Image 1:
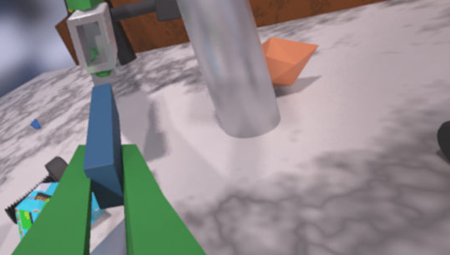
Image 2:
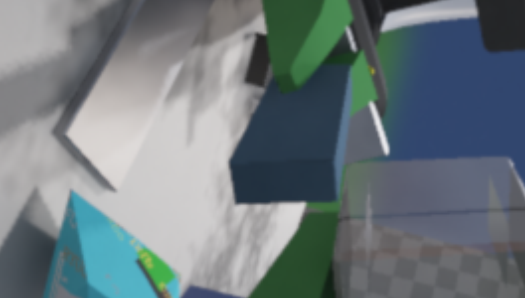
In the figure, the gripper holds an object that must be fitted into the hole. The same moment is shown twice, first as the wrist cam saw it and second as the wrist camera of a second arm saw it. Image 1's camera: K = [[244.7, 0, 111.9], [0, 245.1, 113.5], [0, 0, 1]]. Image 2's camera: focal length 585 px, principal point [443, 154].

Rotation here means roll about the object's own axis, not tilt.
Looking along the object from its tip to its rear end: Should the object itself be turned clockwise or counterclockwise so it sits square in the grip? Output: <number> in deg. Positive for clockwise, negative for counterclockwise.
-14
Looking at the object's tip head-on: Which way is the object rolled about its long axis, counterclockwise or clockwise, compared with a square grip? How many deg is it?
Clockwise, 14 deg
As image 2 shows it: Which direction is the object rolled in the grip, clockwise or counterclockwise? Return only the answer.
Clockwise
